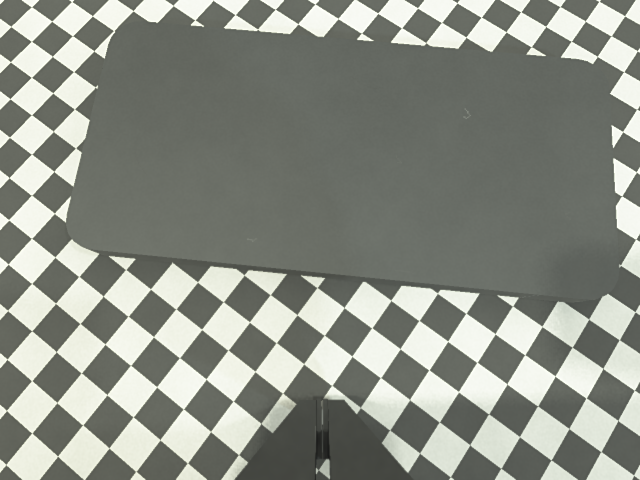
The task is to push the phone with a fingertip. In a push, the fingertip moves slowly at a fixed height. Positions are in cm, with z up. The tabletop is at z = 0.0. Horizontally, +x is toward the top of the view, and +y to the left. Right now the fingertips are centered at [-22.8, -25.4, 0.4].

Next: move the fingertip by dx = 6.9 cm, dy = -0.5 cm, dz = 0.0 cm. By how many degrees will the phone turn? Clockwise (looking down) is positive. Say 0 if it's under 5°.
0
